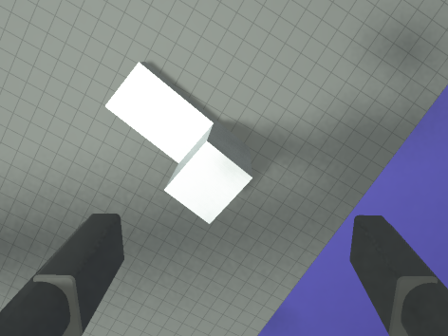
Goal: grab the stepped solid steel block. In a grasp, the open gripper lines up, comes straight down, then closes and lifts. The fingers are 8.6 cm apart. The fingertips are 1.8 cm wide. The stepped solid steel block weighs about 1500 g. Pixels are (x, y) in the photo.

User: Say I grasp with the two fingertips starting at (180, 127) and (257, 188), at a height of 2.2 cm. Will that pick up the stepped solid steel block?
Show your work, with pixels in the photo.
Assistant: Way in: clear.
The fingers overlap it by 4.5 cm from their tips.
Width at the pads: 4.1 cm
Once gripped, the pads press on it head-on.
Weight: about 1500 g
Center of mass: (196, 148), 1.8 cm horizontally from the middle of where it's gripped
The pads can hold that.
Answer: Yes
